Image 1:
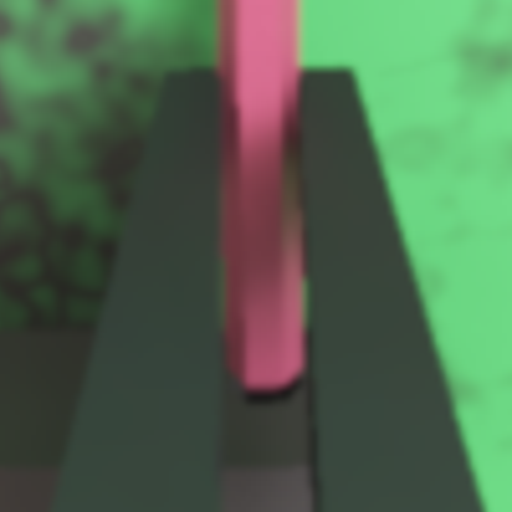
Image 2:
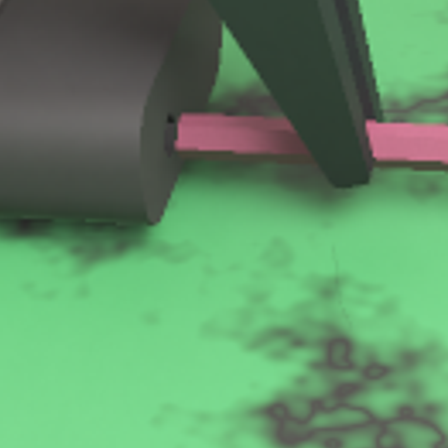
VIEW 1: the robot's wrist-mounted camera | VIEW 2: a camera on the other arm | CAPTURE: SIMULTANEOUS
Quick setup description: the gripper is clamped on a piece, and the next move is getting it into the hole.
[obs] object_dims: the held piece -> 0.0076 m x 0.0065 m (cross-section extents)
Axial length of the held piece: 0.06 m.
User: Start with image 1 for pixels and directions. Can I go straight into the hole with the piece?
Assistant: Yes. It's lined up and straight, so guide it straight in.
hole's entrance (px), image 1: (265, 383)
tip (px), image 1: (265, 366)
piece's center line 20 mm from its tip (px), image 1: (261, 195)
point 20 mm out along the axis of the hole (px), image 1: (262, 213)
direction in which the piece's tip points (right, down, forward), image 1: [0.01, 0.96, 0.29]
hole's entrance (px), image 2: (169, 135)
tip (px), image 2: (181, 136)
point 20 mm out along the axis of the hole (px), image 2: (287, 140)
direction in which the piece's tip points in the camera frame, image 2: [-0.98, -0.06, 0.18]
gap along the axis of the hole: 2 mm
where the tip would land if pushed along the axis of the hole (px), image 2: (169, 135)
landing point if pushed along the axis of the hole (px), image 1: (265, 383)

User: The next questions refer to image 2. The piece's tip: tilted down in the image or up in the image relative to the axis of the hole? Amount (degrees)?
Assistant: 0 deg

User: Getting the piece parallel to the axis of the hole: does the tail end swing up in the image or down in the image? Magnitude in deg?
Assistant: 0 deg
